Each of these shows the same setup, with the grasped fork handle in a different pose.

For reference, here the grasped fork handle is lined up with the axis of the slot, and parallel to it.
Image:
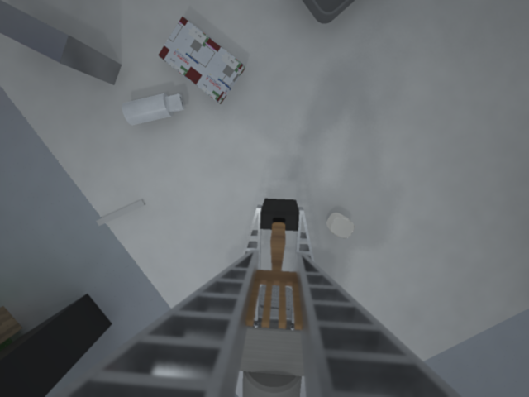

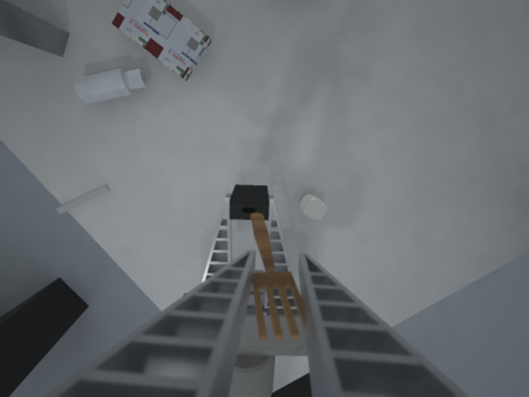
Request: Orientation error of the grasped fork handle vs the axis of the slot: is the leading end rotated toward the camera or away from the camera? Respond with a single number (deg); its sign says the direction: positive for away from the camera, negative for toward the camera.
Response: 0

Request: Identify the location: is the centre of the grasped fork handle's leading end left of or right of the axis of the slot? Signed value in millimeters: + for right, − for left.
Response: 6.2

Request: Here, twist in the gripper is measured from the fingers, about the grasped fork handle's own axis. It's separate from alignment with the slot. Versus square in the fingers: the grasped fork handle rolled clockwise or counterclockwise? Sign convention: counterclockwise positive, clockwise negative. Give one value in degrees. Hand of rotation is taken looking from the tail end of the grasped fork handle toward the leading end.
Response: 0
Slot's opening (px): (248, 210)

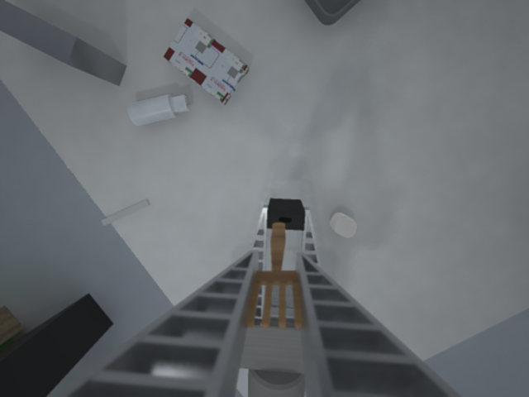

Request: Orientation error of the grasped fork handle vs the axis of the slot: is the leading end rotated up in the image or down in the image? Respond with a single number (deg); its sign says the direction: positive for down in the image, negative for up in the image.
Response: 0

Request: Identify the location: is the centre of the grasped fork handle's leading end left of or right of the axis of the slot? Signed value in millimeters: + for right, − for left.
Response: -5.1

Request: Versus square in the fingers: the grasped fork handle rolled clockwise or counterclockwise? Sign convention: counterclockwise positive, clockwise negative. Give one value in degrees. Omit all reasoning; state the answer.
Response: 4
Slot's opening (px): (285, 219)

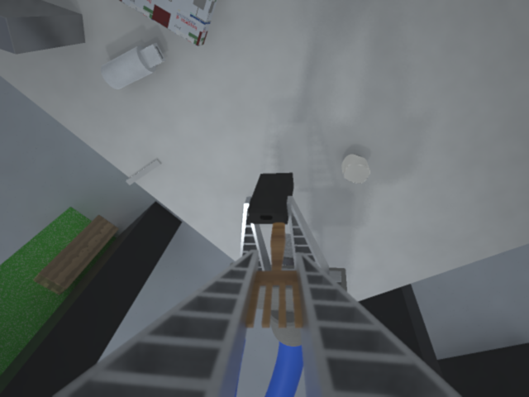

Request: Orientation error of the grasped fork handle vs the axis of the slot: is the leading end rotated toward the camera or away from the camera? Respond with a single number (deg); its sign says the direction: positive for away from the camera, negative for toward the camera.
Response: 27

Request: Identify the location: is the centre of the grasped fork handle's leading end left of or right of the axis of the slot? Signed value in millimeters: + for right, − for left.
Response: 10.8

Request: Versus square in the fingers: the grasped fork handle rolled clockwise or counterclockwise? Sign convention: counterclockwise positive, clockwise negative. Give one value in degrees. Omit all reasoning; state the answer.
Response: 5
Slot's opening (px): (266, 217)
